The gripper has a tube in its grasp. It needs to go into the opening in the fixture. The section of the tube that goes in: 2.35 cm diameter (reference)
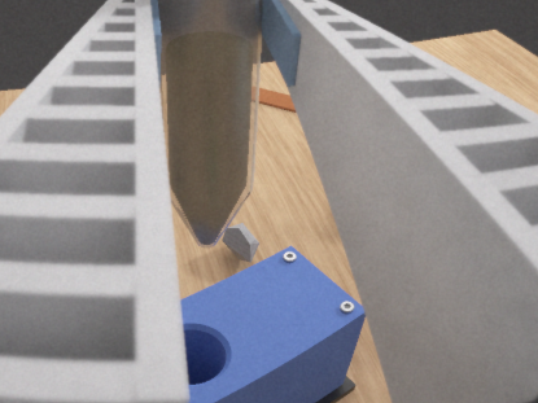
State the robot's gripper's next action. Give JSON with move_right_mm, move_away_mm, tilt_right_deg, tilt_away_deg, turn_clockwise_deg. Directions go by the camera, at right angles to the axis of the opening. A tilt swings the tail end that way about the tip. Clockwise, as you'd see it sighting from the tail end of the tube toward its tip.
{"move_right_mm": -4.0, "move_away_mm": -0.6, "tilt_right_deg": 0, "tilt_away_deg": 0, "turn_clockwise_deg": 0}
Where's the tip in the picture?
(206, 240)
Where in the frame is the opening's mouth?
(190, 353)
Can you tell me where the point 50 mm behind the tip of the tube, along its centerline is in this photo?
(209, 84)
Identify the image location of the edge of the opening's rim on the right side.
(226, 353)
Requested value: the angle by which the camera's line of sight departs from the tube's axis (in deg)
46.3 degrees
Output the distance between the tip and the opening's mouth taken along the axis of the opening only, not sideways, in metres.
0.0542 m
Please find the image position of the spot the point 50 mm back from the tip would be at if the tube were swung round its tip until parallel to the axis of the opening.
(209, 84)
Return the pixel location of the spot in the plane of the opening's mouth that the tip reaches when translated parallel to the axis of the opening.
(202, 352)
